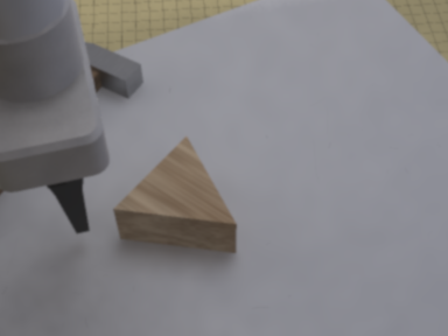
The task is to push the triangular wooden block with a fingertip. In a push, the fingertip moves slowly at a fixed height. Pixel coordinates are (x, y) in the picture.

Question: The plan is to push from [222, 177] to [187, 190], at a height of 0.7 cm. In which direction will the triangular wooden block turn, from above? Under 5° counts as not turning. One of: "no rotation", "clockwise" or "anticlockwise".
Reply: anticlockwise
